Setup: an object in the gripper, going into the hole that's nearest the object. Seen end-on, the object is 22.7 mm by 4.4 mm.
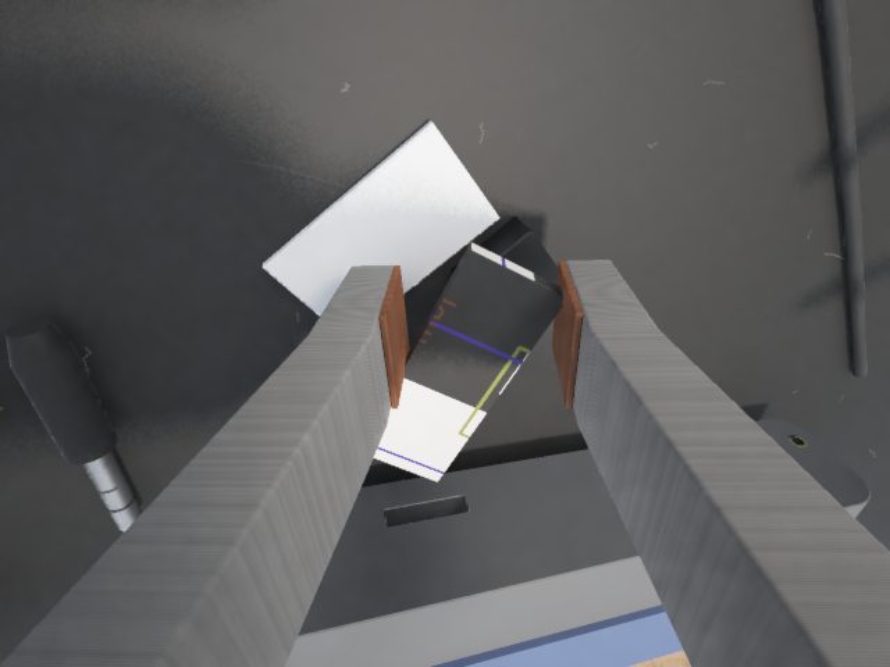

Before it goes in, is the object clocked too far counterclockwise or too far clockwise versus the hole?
clockwise
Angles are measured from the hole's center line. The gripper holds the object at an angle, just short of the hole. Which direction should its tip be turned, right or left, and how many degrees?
Right, 23 degrees
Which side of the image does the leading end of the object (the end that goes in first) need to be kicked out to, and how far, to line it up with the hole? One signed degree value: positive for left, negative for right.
-23°
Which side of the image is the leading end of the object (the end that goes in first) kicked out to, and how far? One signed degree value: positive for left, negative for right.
23°
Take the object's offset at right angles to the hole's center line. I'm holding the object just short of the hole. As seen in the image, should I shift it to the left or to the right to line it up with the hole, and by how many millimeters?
To the right, 8.3 mm
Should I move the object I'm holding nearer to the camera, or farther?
I should move it farther.
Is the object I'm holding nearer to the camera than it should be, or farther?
It's nearer than it should be.
